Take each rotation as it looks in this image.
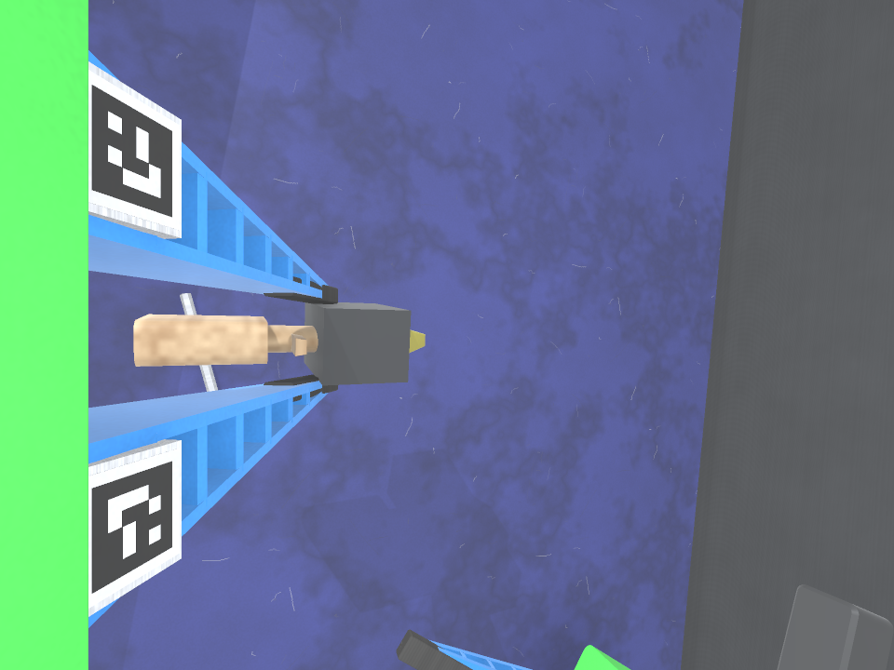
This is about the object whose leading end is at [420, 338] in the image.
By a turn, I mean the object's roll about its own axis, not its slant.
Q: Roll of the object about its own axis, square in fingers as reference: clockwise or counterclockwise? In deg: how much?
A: 7° clockwise
